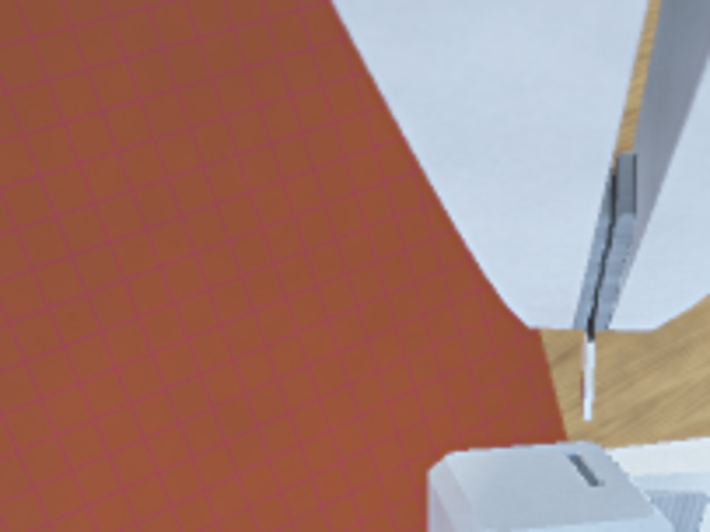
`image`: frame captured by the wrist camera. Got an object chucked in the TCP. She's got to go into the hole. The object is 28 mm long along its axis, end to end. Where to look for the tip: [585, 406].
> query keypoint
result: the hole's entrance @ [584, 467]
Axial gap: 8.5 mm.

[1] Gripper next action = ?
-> Roll the object 16.0° anticlockwise, as seen from its tail end. Then push it straight in.
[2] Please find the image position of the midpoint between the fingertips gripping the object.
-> [589, 304]
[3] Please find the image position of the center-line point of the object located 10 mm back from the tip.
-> [589, 330]
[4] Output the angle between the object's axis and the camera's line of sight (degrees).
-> 69.5
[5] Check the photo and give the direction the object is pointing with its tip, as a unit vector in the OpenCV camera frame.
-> [-0.02, 0.92, 0.38]
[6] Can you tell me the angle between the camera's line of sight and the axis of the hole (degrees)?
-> 66.6
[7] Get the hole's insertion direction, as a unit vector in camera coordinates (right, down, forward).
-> [-0.02, 0.92, 0.38]
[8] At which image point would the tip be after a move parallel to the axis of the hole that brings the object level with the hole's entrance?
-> [582, 468]
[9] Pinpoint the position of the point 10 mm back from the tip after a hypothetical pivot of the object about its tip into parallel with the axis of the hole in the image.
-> [589, 329]
